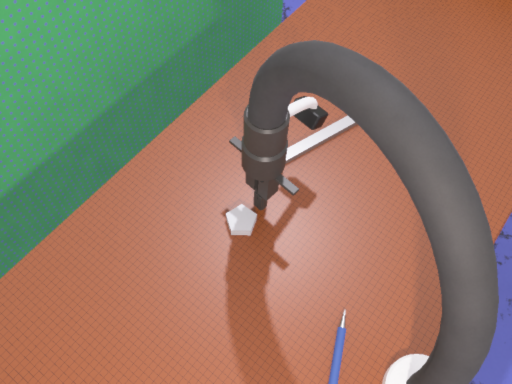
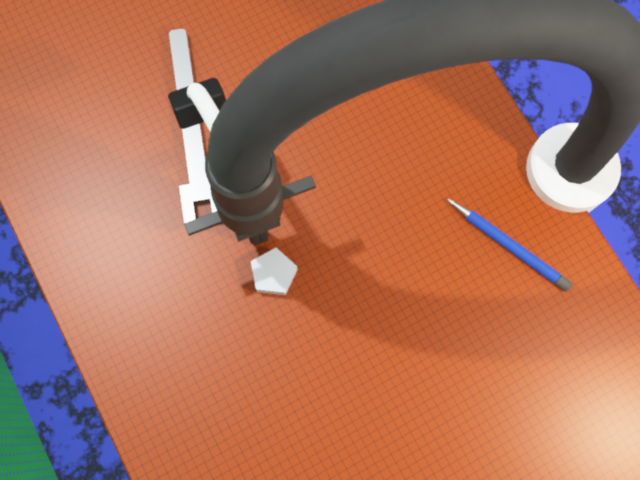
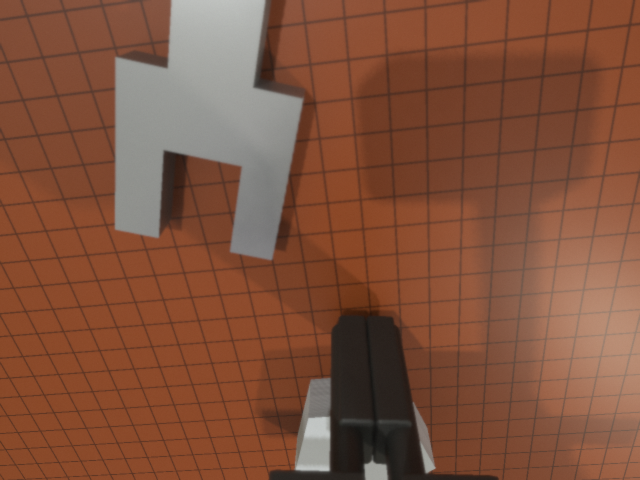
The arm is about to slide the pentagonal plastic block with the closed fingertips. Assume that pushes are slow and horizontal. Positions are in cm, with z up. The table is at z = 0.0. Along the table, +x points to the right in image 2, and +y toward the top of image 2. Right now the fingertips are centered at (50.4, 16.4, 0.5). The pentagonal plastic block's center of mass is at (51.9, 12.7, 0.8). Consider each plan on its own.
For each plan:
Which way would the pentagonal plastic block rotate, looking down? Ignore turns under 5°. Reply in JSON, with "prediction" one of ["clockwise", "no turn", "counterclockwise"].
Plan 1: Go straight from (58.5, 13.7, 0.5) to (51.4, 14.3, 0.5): {"prediction": "counterclockwise"}
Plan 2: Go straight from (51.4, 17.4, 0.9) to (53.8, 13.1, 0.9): {"prediction": "clockwise"}
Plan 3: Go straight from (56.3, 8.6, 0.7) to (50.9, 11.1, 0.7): {"prediction": "clockwise"}
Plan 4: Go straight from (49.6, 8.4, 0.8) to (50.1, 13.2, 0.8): {"prediction": "clockwise"}
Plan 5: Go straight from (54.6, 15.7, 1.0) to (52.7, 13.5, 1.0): {"prediction": "no turn"}
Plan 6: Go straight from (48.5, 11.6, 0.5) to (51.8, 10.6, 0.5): {"prediction": "counterclockwise"}
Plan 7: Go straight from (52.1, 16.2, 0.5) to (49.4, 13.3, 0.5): {"prediction": "counterclockwise"}
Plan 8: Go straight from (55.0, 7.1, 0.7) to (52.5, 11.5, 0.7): {"prediction": "no turn"}
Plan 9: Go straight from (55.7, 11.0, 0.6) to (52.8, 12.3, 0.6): {"prediction": "no turn"}
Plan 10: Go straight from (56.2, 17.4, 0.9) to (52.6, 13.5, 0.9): {"prediction": "no turn"}
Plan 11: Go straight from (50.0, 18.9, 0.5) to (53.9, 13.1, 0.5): {"prediction": "clockwise"}
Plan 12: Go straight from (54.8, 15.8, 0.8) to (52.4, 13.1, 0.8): {"prediction": "no turn"}
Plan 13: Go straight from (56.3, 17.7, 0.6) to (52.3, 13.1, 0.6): {"prediction": "no turn"}
